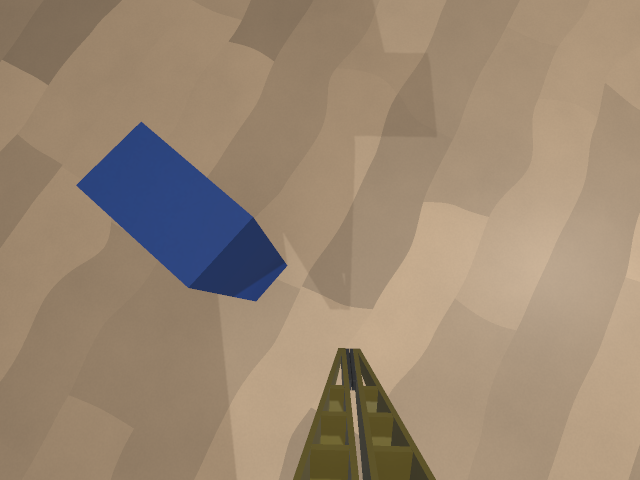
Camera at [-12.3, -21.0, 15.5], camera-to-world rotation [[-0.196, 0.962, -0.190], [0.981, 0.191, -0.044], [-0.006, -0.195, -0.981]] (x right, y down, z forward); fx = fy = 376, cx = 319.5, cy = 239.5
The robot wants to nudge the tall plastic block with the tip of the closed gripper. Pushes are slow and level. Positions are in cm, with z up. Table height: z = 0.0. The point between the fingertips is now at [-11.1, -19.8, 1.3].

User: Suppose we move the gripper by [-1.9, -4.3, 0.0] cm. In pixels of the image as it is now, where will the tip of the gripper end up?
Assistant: [246, 277]

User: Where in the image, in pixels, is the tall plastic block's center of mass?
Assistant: [215, 238]

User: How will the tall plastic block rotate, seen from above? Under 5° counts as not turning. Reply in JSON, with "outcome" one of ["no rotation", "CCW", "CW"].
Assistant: {"outcome": "CW"}

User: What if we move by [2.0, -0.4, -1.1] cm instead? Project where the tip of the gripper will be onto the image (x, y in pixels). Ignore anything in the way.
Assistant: [327, 400]

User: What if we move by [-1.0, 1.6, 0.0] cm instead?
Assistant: [397, 334]

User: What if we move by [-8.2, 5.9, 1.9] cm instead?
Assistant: [561, 152]
